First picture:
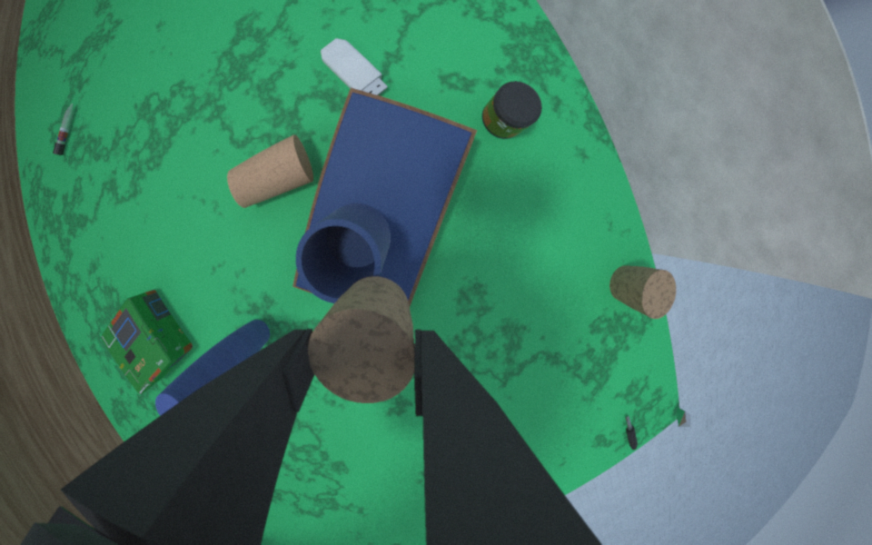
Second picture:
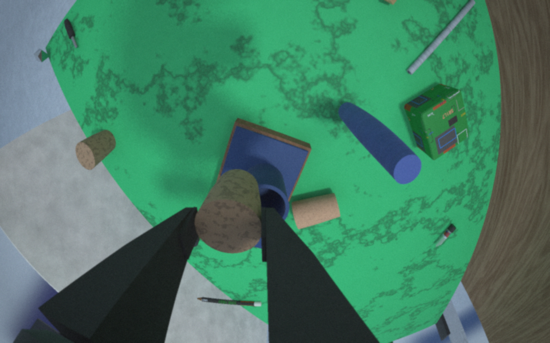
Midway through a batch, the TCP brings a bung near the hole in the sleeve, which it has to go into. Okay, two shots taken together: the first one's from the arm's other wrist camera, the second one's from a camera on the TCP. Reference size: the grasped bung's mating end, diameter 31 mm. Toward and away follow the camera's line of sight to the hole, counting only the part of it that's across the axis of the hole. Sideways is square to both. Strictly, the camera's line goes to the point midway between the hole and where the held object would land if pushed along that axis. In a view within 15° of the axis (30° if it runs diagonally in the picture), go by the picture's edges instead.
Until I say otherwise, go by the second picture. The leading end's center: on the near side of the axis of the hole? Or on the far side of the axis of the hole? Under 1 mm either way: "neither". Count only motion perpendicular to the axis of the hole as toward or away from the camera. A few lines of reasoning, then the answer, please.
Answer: The second picture: leading end at (237, 188), hole at (263, 208)
The first picture: leading end at (376, 307), hole at (337, 263)
Let g be the gap along the axis, d the offset away from the second picture's camera, and s the offset to the right in the second picture
s ≈ -18.5 mm
In the second picture it looks -12.7 mm out along the axis: 0.49 g + 0.87 d + 0.11 s = -12.7
In the first picture it looks 5.1 mm out along the axis: 0.38 g - 0.79 d + 0.47 s = 5.1
Solving: g = 5.0 mm, d = -15.1 mm
Answer: Near side
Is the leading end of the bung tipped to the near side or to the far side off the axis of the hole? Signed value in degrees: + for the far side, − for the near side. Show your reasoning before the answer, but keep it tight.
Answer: Leading end at (237, 188)
30 mm back along its center line: (231, 214)
If it were straight, that would be at (231, 211)
The difference has a component of 3.1 px to the far side
At about 1.63 px/mm, that's 3.1 / 1.63 = 1.9 mm
Its back end leans asin(1.9 / 30) = 4° that way, so its leading end points to the near side
Answer: -4
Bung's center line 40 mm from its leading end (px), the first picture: (361, 356)
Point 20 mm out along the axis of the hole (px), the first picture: (324, 280)
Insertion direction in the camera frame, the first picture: [-0.04, -0.33, 0.94]
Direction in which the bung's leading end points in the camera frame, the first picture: [-0.05, -0.27, 0.96]
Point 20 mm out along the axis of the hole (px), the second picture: (262, 224)
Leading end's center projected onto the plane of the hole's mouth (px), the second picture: (238, 185)
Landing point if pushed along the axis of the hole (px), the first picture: (377, 302)
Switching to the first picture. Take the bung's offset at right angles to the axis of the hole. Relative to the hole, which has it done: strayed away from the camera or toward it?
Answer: away
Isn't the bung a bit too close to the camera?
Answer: No
